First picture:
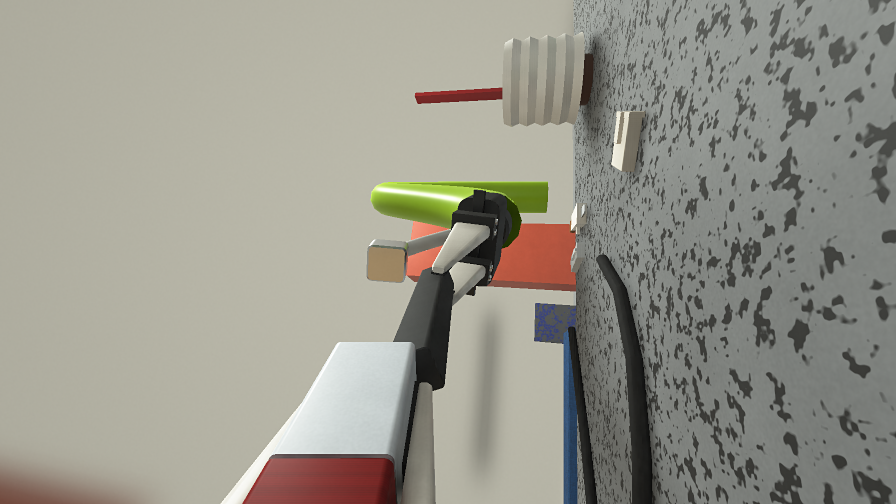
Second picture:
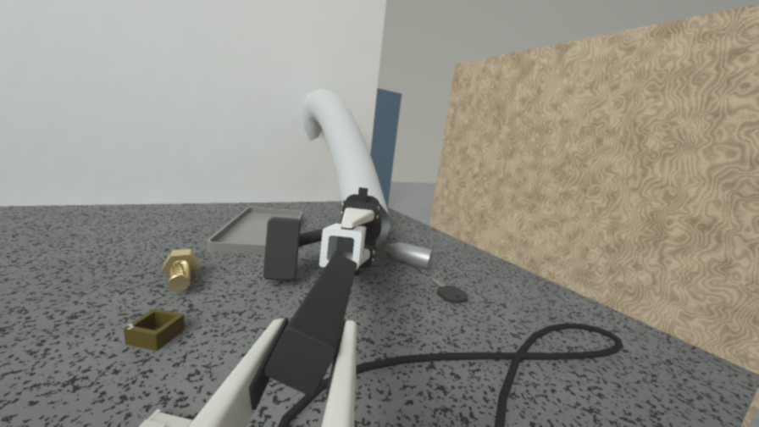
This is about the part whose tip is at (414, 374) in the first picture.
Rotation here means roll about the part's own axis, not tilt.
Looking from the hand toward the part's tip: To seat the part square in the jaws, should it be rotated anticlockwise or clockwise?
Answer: anticlockwise
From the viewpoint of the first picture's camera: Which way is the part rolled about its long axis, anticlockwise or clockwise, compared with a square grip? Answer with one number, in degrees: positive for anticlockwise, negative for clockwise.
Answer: 25.8
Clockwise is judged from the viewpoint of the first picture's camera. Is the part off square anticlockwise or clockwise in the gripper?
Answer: anticlockwise
